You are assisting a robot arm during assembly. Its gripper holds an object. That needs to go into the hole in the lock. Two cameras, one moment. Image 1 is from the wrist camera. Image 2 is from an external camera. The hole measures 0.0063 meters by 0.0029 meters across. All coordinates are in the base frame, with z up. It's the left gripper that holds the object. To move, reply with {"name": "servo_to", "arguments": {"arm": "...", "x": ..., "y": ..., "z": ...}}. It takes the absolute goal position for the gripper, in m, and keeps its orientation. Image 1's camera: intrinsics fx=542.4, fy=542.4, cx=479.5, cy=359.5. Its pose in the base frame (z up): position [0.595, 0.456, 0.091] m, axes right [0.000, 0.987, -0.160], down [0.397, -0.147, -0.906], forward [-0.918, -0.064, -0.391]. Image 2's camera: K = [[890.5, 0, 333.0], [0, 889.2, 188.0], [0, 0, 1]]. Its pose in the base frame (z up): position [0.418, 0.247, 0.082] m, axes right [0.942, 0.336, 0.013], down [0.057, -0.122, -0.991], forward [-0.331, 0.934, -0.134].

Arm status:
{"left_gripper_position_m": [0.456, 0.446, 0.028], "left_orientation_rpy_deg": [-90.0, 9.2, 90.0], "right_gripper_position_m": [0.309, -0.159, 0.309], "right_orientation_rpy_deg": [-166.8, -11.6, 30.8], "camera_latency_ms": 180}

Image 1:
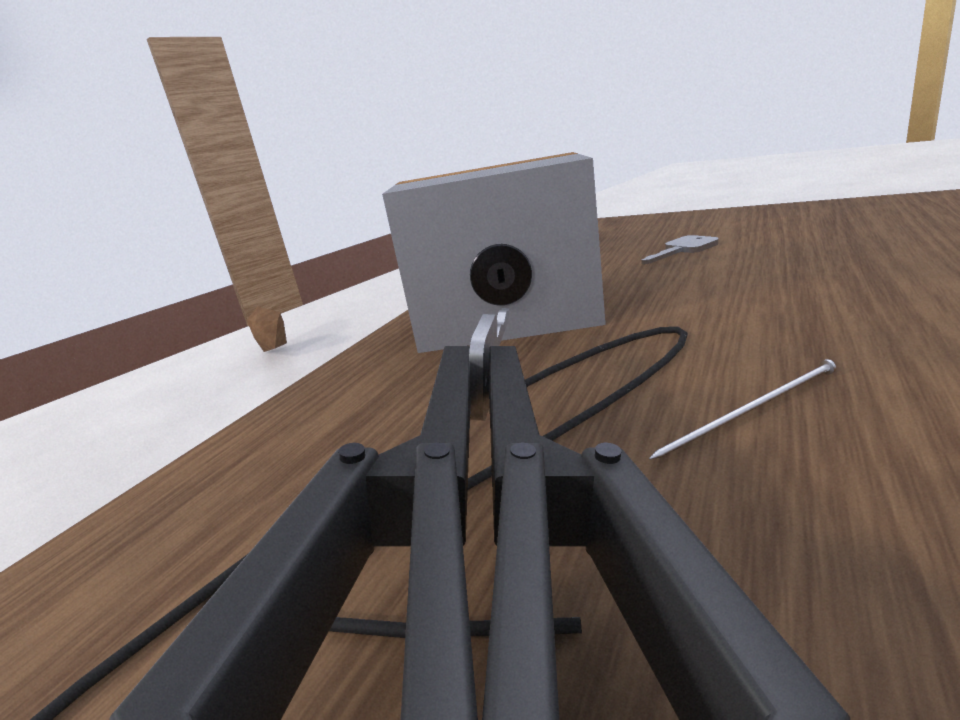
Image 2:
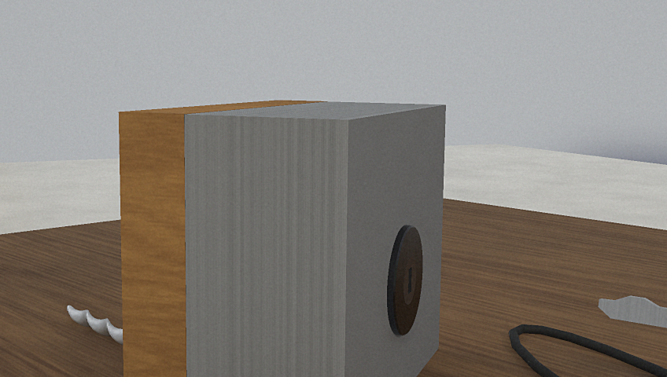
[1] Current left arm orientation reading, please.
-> [-90.0, 9.2, 90.0]
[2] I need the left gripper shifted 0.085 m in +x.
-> {"name": "servo_to", "arguments": {"arm": "left", "x": 0.541, "y": 0.446, "z": 0.028}}
